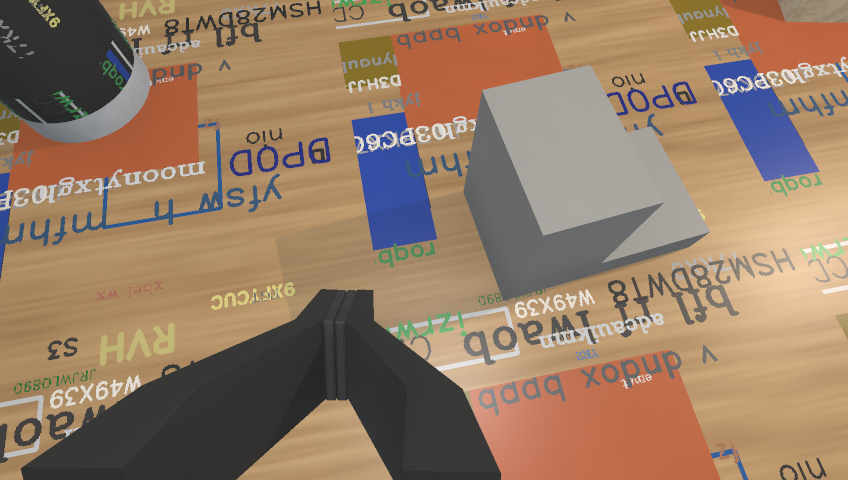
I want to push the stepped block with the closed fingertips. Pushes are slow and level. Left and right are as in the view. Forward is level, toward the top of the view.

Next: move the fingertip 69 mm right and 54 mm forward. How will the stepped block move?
It slides along with almost no turn.

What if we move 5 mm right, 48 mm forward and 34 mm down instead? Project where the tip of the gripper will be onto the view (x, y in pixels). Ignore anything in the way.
(382, 216)

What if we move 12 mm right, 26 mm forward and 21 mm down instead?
(398, 260)

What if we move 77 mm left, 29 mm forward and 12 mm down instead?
(111, 240)

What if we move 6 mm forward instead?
(349, 304)
